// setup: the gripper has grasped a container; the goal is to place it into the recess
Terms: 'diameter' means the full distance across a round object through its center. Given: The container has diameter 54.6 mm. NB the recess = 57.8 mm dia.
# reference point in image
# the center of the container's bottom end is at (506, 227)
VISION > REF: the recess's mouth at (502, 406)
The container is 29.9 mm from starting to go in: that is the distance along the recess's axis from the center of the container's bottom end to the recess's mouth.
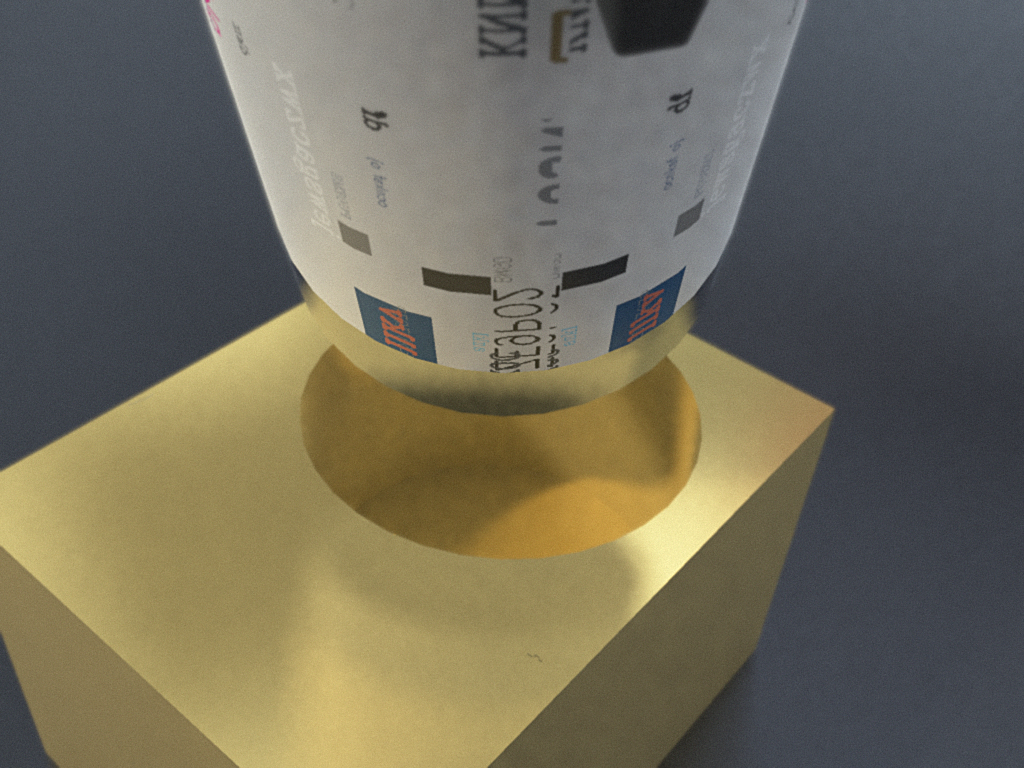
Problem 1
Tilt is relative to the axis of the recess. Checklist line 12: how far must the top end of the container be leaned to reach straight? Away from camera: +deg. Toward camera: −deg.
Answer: 25°

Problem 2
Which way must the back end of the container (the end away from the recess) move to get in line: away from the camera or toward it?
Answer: Away from the camera

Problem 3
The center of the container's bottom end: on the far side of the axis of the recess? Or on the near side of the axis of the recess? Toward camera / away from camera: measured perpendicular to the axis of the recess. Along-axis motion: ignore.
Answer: far side

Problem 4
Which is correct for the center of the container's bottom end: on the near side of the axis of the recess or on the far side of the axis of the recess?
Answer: far side

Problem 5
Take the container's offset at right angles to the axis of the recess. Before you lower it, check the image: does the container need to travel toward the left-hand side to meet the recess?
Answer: No

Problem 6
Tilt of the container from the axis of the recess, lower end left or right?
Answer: right

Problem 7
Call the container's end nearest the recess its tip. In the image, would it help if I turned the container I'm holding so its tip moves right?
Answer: No

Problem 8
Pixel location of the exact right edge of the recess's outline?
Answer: (700, 420)

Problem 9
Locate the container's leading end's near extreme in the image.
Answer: (496, 407)

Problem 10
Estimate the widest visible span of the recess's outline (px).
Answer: 401 px

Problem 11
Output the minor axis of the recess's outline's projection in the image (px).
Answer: 267 px

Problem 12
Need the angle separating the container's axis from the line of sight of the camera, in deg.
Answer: 33°

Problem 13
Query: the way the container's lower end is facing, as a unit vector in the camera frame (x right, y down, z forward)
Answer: [0.00, 0.43, 0.90]

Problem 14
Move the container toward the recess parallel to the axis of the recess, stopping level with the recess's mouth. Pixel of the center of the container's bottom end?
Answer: (493, 402)

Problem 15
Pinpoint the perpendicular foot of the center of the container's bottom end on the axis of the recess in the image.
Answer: (515, 230)
